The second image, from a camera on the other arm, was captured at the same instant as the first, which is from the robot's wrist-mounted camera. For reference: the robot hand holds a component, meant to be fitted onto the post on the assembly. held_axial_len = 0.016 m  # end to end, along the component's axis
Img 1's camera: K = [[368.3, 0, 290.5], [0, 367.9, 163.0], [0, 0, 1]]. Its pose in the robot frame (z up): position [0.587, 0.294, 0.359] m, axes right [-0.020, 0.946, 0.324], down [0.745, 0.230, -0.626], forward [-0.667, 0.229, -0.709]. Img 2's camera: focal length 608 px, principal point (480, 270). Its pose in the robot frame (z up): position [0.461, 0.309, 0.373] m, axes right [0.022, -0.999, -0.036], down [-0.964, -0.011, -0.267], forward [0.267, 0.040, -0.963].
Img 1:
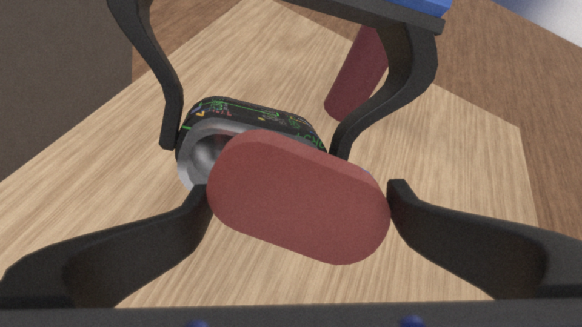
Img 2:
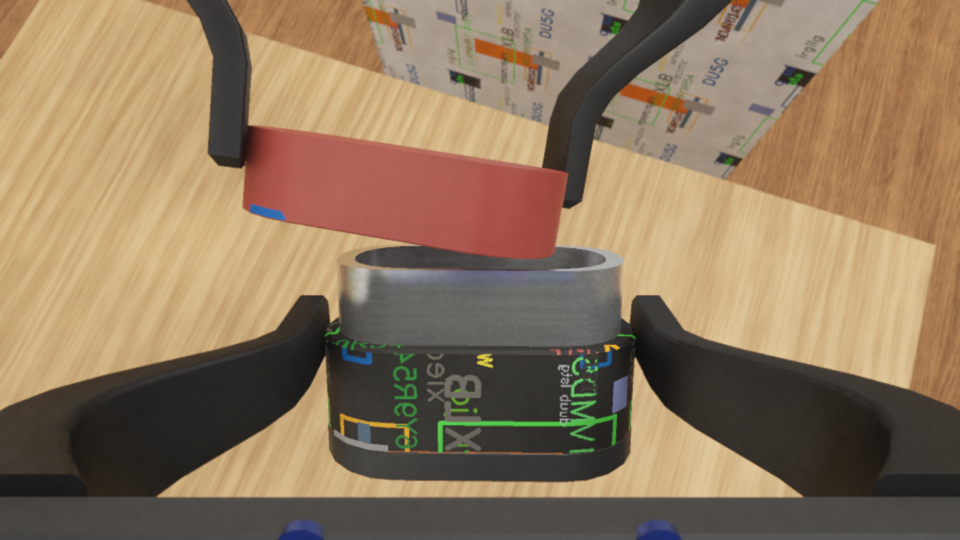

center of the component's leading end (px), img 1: (299, 188)
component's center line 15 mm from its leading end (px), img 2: (409, 153)
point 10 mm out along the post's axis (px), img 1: (257, 184)
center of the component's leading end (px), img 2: (400, 227)
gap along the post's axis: 5.9 mm
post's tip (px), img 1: (255, 173)
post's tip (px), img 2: (480, 256)
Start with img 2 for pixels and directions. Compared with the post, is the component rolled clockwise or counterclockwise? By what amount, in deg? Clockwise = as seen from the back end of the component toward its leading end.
clockwise, 7°
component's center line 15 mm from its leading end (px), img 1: (299, 206)
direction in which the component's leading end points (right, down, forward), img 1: [0.01, -0.34, 0.94]
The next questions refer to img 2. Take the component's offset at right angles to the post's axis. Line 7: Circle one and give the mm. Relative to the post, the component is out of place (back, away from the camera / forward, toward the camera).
Back, away from the camera, 1.2 mm
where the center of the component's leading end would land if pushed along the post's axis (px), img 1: (296, 181)
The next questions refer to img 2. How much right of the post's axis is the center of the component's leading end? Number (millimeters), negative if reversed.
-16.2
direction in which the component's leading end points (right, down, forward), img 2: [-0.15, 0.97, 0.20]
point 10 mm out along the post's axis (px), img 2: (480, 207)
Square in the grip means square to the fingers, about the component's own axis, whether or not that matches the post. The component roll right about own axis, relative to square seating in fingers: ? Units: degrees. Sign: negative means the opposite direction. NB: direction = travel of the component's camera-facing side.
-25
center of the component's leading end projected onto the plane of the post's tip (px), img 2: (401, 256)
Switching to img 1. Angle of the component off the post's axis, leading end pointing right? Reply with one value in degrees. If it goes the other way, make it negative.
+8
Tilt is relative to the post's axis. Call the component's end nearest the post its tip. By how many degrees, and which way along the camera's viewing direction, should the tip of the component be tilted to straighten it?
4° toward the camera
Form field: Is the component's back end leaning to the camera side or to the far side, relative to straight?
The back end leans 4° to the camera side.
